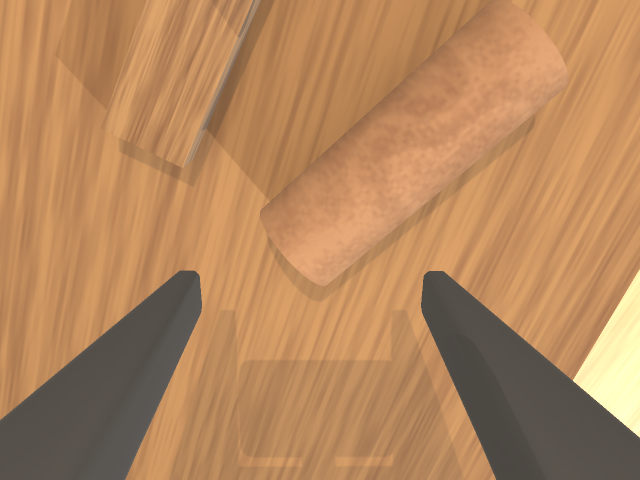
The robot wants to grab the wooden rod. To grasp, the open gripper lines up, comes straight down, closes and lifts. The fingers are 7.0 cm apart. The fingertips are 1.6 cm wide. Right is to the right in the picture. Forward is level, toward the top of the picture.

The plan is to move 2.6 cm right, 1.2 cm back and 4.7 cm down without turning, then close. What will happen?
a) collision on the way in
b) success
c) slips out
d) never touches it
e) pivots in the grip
c

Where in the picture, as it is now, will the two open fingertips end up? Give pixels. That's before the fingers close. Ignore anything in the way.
(289, 266) and (457, 266)
